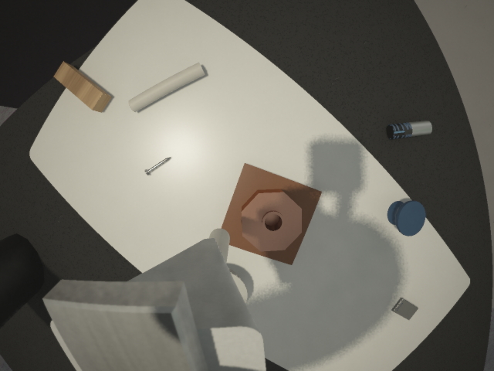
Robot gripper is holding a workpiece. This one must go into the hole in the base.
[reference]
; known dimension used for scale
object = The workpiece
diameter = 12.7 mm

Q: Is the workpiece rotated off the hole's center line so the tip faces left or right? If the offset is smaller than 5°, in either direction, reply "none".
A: none

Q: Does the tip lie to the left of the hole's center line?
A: yes
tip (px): (219, 238)
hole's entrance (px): (273, 222)
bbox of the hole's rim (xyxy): [264, 214, 282, 230]
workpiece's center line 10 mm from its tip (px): (218, 243)
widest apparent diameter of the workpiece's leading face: 21 px
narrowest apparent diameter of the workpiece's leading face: 19 px
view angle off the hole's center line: 16°
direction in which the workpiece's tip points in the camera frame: [-0.01, -0.13, 0.99]
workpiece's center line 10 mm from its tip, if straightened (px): (218, 243)
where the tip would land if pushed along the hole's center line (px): (224, 220)
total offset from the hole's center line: 38 mm
